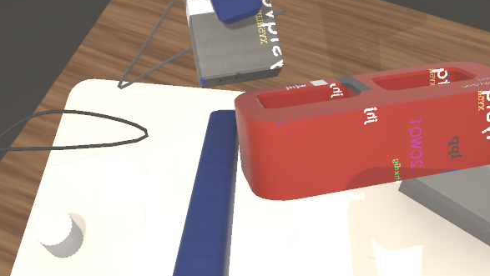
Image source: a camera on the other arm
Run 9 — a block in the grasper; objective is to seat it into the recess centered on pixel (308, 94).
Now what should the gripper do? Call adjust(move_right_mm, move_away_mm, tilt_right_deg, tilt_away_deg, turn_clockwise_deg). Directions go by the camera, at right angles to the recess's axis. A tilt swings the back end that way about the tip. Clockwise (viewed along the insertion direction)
adjust(13.5, 3.5, 6, -27, 0)

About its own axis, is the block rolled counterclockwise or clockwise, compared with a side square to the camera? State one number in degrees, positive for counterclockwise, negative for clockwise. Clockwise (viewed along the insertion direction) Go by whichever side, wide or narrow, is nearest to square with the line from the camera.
8
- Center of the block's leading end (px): (241,78)
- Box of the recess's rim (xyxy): [256, 82, 362, 108]
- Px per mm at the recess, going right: 4.7
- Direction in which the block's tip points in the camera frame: [0.20, 0.96, -0.20]
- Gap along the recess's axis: 5.8 mm
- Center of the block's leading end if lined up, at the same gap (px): (306,68)
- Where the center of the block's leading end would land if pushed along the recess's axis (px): (244,105)
